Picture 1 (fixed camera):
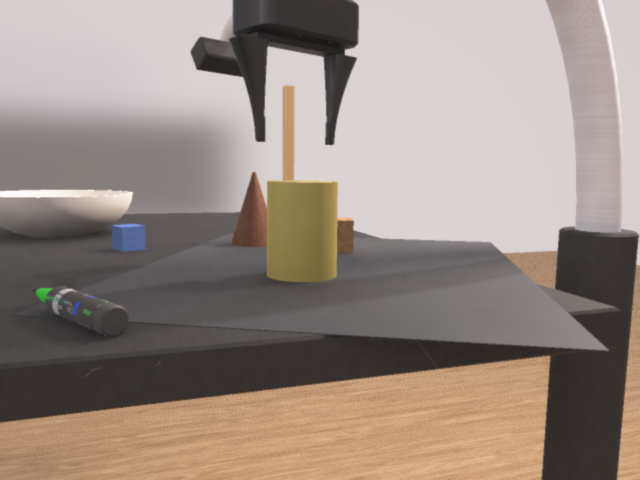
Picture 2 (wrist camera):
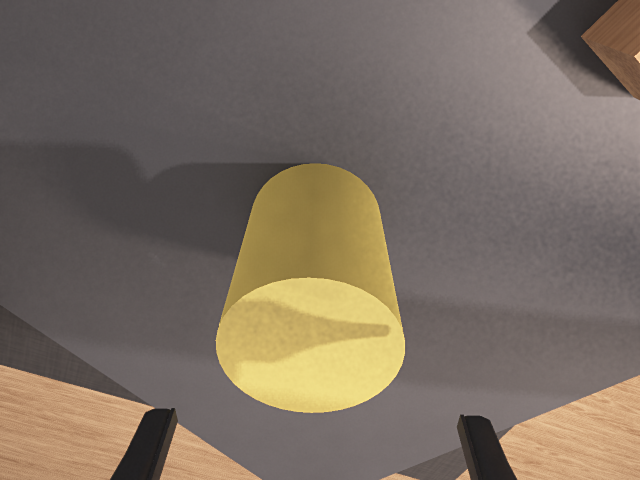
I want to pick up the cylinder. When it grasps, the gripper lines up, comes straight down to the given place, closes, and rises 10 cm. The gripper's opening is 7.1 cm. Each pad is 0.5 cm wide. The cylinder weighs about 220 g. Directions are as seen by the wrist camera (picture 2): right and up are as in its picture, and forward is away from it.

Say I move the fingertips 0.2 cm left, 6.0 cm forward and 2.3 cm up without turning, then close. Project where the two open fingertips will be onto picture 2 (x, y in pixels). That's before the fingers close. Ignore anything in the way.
(220, 294) and (406, 298)

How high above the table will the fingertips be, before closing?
5.2 cm

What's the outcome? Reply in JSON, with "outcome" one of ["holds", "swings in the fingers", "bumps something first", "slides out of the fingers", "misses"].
{"outcome": "holds"}

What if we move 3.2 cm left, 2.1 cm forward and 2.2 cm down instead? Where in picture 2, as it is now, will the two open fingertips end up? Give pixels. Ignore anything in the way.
(90, 461) and (327, 466)

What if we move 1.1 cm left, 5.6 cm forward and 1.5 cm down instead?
(194, 397) and (384, 401)

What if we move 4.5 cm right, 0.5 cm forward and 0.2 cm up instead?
(354, 398) and (624, 404)

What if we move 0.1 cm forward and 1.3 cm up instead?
(178, 361) and (456, 367)

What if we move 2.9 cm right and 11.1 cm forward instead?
(304, 328) and (448, 332)

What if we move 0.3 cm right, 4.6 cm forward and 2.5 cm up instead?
(225, 294) and (427, 299)

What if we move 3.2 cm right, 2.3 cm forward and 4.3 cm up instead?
(305, 241) and (539, 246)
